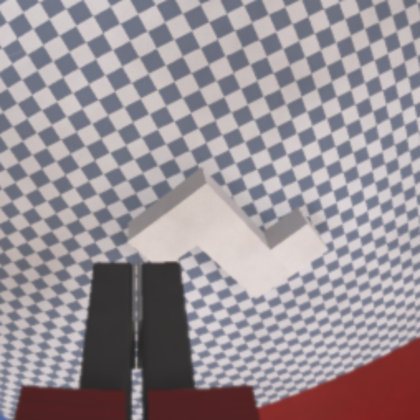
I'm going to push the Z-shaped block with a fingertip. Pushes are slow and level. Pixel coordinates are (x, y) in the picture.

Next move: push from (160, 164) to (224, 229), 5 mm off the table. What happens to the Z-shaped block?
It slides along with almost no turn.
